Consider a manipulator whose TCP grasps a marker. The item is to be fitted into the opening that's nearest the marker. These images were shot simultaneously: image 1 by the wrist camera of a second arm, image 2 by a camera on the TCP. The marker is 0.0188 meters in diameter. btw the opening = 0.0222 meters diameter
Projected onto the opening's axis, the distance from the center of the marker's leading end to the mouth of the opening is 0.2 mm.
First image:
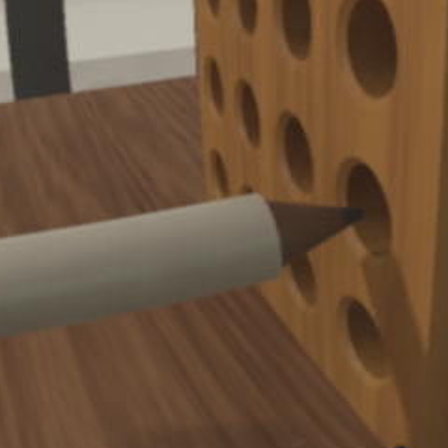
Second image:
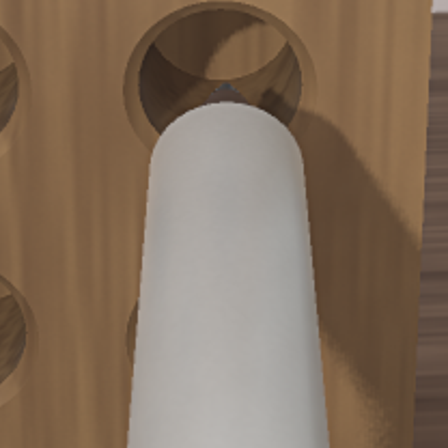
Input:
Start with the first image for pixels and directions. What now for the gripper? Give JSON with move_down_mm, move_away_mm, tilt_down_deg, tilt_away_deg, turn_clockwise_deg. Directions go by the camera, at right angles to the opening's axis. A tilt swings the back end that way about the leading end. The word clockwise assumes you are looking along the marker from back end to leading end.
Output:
{"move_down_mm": -0.1, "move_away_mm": 0.9, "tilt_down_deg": 0, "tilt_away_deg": 0, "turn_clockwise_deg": 0}
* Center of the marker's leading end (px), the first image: (362, 212)
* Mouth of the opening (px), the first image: (361, 212)
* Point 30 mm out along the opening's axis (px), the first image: (237, 241)
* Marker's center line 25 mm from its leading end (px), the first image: (260, 237)
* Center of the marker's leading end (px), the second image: (226, 89)
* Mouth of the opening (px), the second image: (220, 91)
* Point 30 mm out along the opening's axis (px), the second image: (221, 196)
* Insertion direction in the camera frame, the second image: [0.00, -0.31, 0.95]
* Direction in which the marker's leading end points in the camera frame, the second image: [0.00, -0.31, 0.95]
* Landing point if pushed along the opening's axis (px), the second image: (226, 88)
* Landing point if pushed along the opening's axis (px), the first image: (363, 212)
